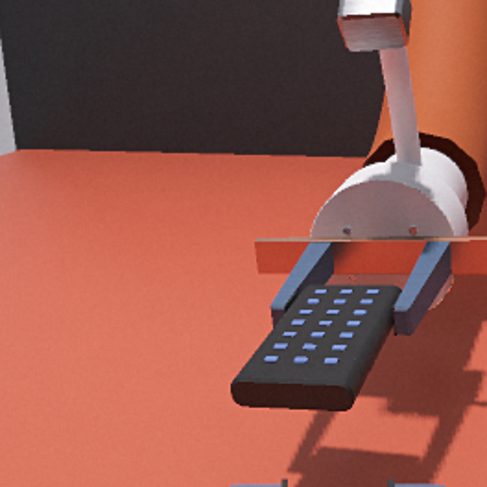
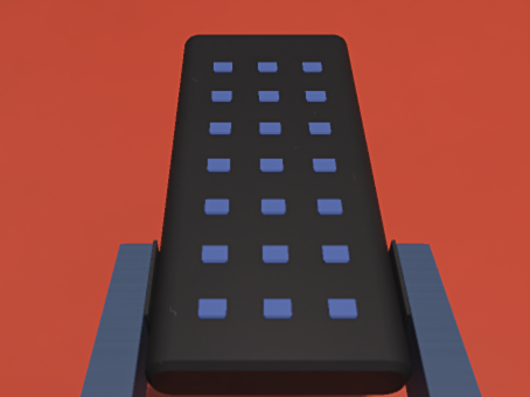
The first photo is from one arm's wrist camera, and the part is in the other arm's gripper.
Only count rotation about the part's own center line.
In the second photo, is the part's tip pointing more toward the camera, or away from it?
Away
